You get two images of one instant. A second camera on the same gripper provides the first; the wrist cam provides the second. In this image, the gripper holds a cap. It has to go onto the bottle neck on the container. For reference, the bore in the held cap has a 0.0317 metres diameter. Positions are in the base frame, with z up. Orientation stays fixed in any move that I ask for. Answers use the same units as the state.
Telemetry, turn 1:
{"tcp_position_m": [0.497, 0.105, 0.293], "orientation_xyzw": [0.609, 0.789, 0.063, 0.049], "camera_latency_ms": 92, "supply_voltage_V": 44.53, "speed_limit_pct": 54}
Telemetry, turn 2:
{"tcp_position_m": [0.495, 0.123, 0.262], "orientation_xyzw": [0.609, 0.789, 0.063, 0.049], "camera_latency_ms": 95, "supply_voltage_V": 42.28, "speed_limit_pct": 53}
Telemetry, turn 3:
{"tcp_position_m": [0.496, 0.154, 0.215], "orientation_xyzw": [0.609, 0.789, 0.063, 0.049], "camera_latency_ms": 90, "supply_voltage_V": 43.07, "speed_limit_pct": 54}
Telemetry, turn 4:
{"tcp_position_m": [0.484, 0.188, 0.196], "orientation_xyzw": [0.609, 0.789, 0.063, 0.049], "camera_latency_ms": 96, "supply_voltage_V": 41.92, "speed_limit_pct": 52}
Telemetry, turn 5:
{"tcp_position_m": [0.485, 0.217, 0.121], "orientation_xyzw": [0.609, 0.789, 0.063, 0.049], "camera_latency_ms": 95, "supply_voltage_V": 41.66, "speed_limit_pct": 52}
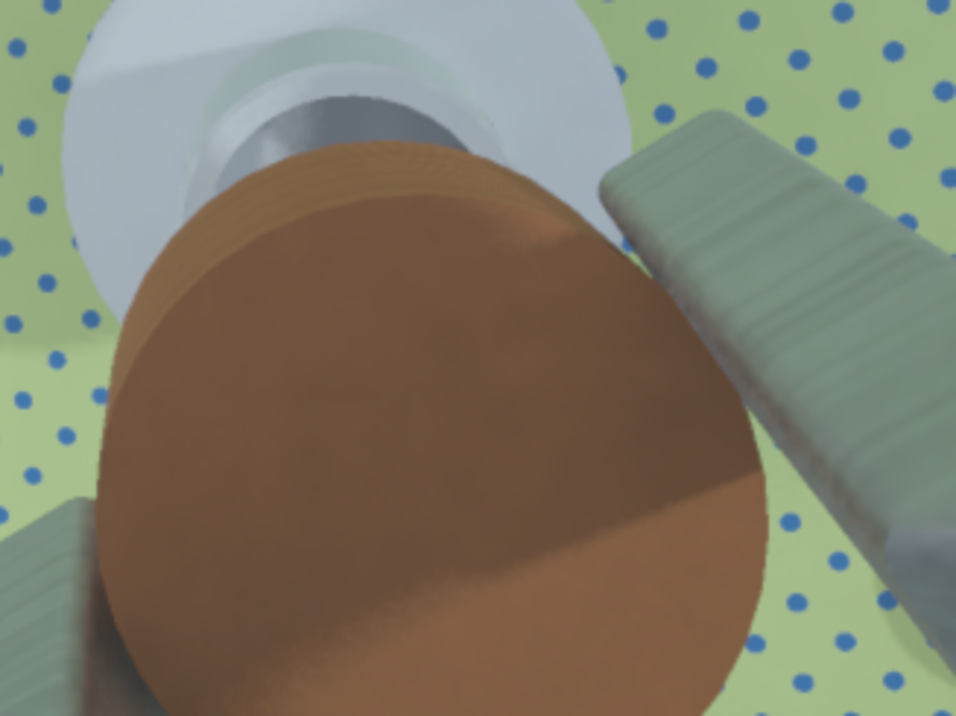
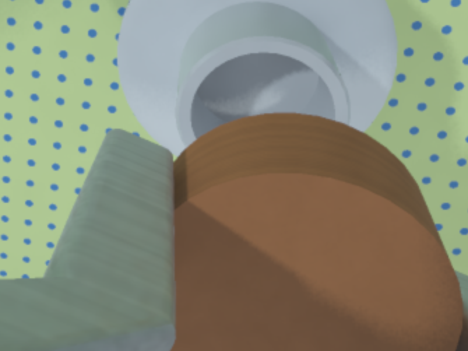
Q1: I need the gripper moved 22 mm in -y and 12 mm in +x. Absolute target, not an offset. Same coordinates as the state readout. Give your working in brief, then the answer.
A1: Now at [0.485, 0.217, 0.121]
Move by [0.012, -0.022, 0.000]
x: 0.485 + 0.012 = 0.497
y: 0.217 - 0.022 = 0.195
z: 0.121 + 0.000 = 0.121
Answer: [0.497, 0.195, 0.121]

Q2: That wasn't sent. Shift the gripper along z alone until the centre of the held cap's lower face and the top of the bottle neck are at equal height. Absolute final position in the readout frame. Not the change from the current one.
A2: [0.485, 0.217, 0.092]
